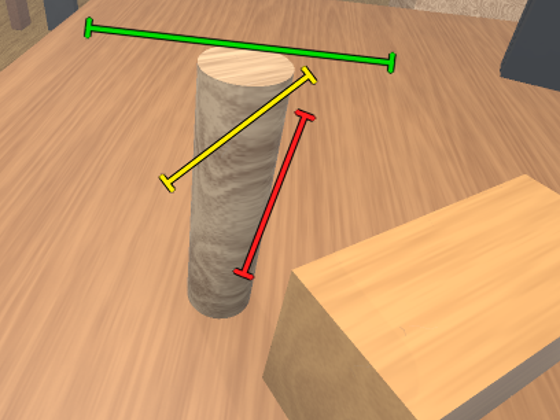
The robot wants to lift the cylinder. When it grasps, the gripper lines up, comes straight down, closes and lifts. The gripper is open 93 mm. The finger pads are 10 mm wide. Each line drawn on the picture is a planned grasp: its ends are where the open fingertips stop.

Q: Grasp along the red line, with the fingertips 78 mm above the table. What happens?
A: A finger catches its edge, and pushes it aside.
